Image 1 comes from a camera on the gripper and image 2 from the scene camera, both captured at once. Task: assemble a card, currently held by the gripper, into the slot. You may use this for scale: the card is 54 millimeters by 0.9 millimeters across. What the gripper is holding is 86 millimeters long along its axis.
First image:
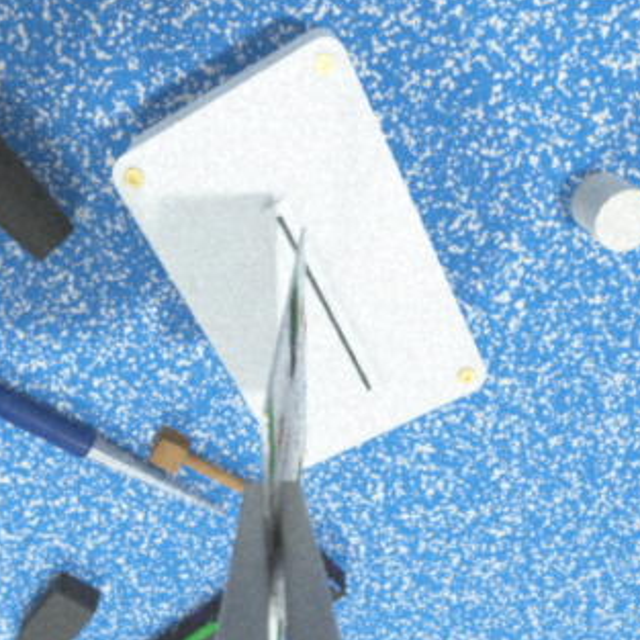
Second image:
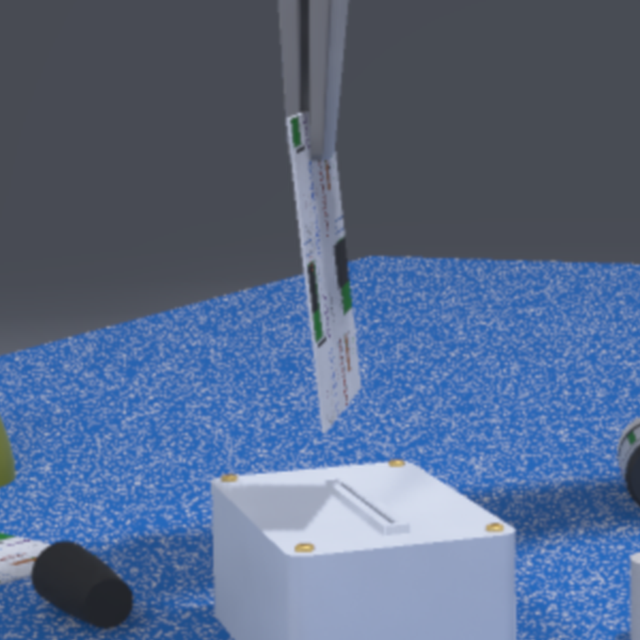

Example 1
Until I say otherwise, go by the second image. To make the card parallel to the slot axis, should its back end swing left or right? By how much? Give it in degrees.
Right, 5 degrees
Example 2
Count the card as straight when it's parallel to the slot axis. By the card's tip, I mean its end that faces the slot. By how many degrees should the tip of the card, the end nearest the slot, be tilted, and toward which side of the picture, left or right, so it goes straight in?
5° to the left
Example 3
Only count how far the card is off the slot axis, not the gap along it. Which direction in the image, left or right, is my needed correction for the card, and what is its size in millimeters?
Right, 6 mm
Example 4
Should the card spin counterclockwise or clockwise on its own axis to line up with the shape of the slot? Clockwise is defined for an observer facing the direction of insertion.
Counterclockwise
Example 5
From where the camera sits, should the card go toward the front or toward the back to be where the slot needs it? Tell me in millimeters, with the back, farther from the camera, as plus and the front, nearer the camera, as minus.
-3 mm
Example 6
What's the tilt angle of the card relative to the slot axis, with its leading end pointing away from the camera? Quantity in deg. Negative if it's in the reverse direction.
+2
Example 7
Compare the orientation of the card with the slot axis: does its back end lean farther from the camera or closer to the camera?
Closer
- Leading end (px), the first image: (304, 339)
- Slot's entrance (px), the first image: (326, 308)
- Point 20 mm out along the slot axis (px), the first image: (330, 335)
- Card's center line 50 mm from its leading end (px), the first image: (288, 446)
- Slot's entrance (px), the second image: (365, 501)
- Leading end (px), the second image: (342, 409)
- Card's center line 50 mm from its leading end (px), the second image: (323, 237)
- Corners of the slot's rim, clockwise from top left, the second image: (337, 482), (342, 481), (396, 521), (390, 522)
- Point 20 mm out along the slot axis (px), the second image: (364, 432)
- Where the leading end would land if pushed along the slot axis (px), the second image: (344, 499)
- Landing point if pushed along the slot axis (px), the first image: (302, 303)
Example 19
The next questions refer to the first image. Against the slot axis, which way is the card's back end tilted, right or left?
Left
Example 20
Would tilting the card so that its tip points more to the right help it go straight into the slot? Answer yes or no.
no
